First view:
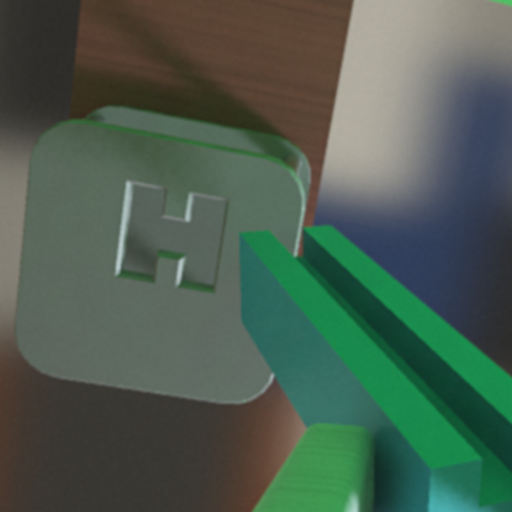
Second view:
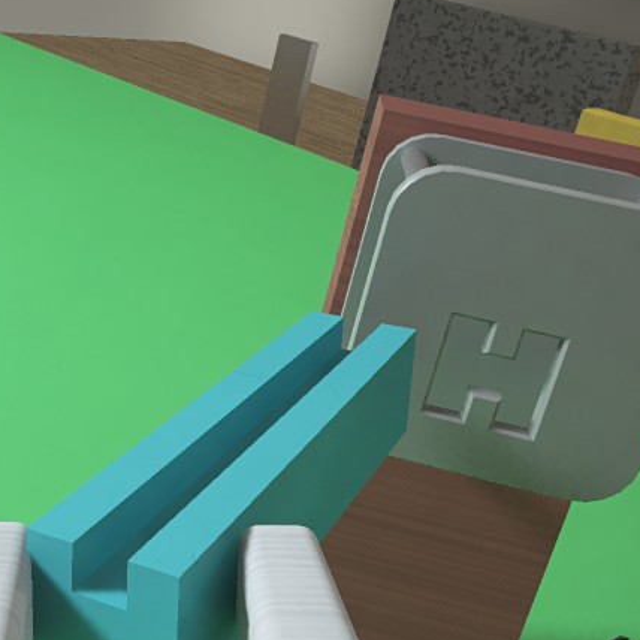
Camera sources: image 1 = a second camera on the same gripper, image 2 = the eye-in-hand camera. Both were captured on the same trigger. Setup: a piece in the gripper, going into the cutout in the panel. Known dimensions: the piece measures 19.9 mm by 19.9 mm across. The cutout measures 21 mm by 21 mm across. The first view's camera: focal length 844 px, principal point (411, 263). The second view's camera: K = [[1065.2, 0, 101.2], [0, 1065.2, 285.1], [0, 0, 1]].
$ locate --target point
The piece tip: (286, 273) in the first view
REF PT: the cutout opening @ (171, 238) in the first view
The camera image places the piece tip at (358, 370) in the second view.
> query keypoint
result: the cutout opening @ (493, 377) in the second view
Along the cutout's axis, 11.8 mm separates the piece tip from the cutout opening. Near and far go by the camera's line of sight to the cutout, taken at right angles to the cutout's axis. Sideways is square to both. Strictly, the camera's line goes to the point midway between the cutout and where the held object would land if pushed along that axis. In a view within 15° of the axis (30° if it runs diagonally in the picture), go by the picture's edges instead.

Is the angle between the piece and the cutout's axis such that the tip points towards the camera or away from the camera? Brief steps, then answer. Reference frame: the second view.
Tip at (358, 370)
50 mm back along its center line: (254, 474)
If it were straight, that would be at (366, 506)
The difference has a component of 39.2 px towards the camera
At about 6.14 px/mm, that's 39.2 / 6.14 = 6.4 mm
Its back end leans asin(6.4 / 50) = 7° that way, so its tip points away from the camera
Answer: Away
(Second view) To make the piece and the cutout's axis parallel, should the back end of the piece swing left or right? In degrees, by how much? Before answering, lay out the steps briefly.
Tip at (358, 370)
50 mm back along its center line: (254, 474)
If it were straight, that would be at (366, 506)
The difference has a component of 104.7 px left
At about 6.84 px/mm, that's 104.7 / 6.84 = 15.3 mm
Its back end leans asin(15.3 / 50) = 18° that way, so its tip points right
Answer: 18° right
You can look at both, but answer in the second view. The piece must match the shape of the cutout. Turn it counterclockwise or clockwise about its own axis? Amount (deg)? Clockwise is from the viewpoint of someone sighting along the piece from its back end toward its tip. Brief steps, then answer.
Across its tip, its midline runs from (308, 360) to (411, 380)
Matched to the cutout, that would run from (309, 351) to (409, 389)
So it's rolled about 10° counterclockwise
Answer: 10° clockwise
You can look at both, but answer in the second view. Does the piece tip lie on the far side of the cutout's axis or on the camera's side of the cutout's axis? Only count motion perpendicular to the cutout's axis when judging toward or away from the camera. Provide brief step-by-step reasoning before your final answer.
The second view: tip at (358, 370), cutout at (493, 377)
The first view: tip at (286, 273), cutout at (171, 238)
Let g be the gap along the axis, d the offset away from the second view's camera, and s the offset to the right in the second view
s ≈ -24.0 mm
In the second view it looks -8.1 mm out along the axis: 0.42 g + 0.9 d + 0.12 s = -8.1
In the first view it looks -8.5 mm out along the axis: 0.31 g - 0.55 d + 0.77 s = -8.5
Solving: g = 12.0 mm, d = -11.4 mm
Answer: Camera's side
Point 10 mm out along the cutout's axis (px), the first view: (162, 249)
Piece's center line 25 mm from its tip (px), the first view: (321, 314)
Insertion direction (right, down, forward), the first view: [-0.07, -0.28, 0.96]
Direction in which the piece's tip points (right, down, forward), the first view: [-0.40, -0.30, 0.87]
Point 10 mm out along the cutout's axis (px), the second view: (500, 398)
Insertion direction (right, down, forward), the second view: [0.20, -0.32, 0.93]
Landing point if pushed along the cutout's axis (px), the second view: (357, 346)
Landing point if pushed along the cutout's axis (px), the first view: (289, 258)
